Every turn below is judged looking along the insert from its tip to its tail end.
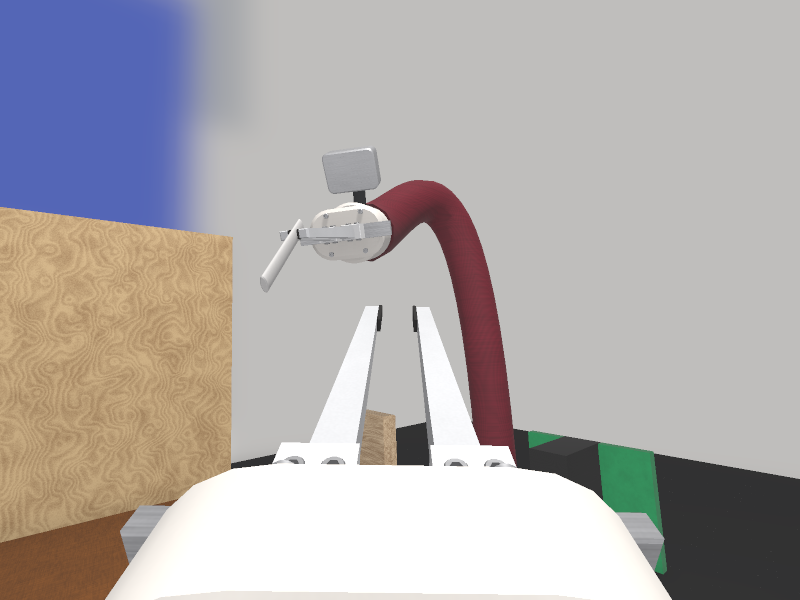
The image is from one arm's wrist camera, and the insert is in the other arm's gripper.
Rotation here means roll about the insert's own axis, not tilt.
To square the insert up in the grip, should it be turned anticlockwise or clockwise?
Anticlockwise

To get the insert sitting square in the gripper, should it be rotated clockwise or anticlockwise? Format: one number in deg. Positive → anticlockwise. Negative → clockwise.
9
